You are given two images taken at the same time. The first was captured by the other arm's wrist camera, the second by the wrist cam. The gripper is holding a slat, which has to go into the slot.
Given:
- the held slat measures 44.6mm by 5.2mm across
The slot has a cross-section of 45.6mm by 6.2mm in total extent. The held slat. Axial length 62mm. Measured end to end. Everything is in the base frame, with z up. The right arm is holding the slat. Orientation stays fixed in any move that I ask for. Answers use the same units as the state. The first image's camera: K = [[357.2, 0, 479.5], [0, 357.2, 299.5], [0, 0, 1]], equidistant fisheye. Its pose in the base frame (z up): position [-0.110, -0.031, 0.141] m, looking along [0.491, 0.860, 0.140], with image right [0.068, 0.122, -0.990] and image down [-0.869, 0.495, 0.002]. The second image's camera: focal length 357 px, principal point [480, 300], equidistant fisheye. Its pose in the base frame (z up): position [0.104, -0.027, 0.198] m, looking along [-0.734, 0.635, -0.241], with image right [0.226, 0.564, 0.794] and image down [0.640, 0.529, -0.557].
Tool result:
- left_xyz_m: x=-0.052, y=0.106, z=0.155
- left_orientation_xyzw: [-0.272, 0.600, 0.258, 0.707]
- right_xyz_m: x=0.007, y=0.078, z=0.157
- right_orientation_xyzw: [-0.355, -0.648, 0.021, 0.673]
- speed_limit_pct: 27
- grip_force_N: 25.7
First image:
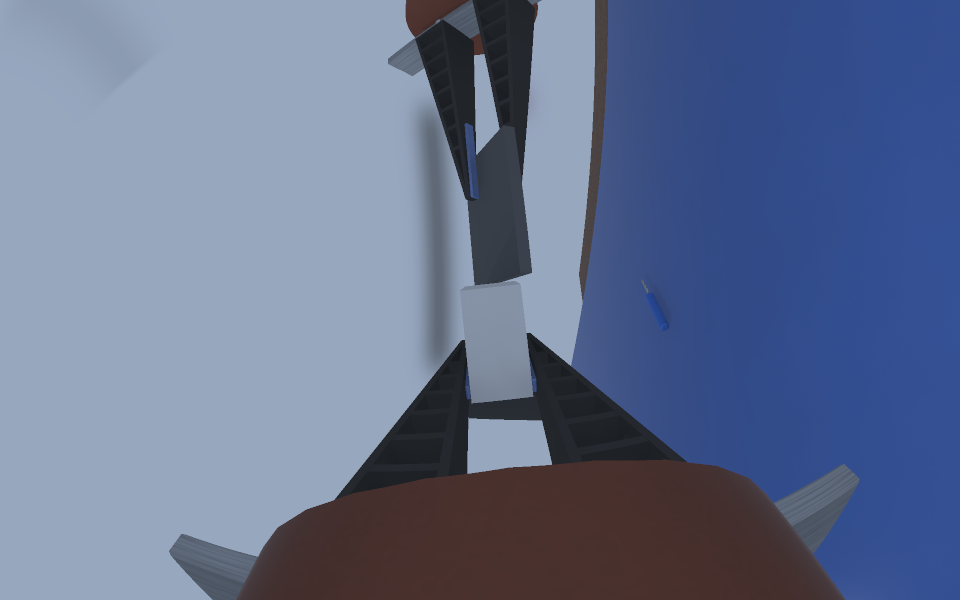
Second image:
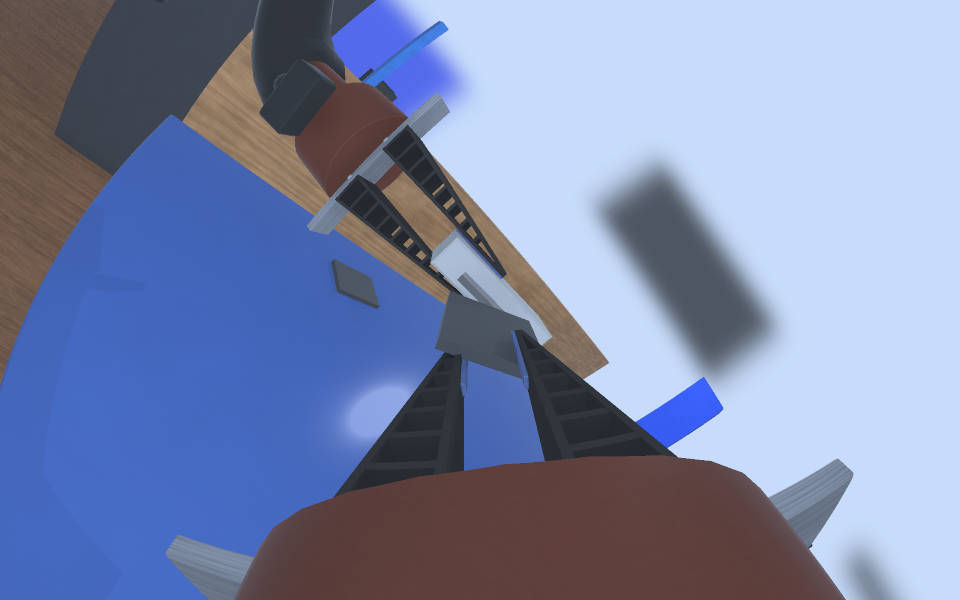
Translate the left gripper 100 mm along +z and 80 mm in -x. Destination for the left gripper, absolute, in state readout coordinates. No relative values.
x=-0.132, y=0.106, z=0.255
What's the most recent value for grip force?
25.7 N
